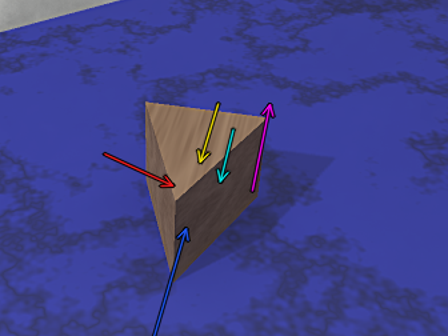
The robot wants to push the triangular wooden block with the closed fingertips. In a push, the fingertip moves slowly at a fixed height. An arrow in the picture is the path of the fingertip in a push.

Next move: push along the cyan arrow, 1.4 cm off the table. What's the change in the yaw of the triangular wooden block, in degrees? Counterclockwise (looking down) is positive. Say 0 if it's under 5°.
-54
